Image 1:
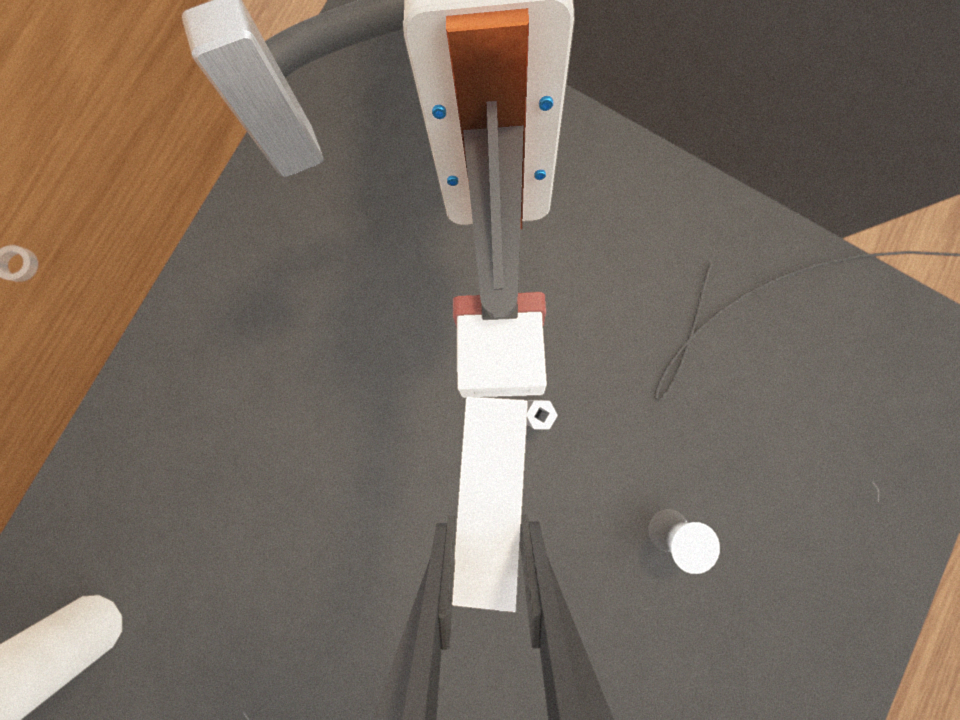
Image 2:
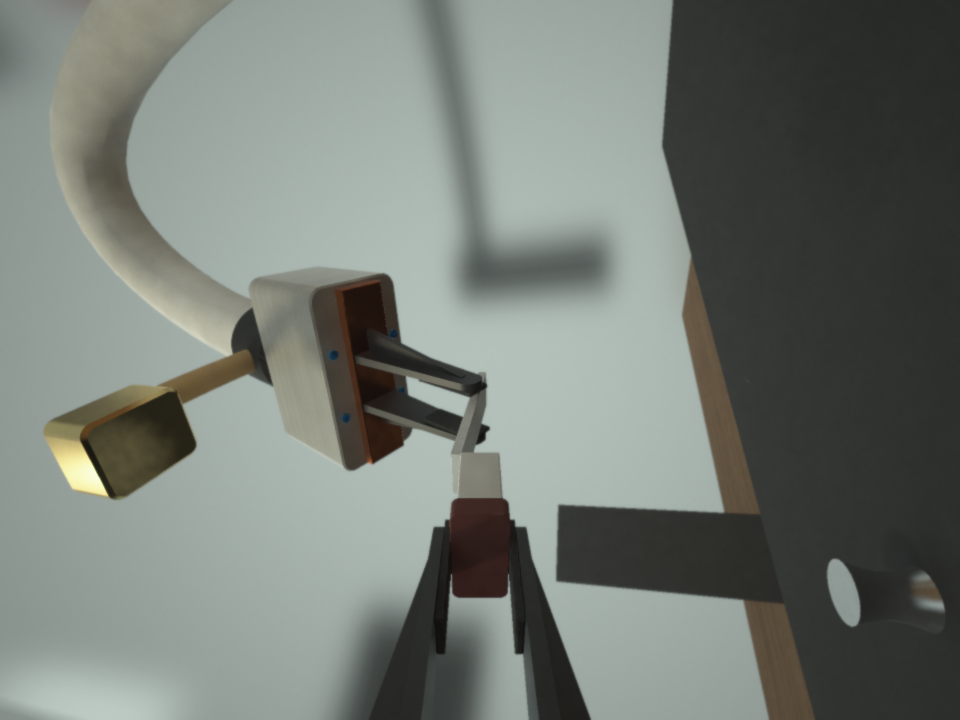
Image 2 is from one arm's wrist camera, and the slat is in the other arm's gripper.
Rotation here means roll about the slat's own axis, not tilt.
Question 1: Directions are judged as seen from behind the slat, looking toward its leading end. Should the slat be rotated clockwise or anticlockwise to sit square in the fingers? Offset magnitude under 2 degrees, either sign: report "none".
clockwise
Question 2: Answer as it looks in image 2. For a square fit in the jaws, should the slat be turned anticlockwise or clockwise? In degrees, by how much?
anticlockwise, 4 degrees
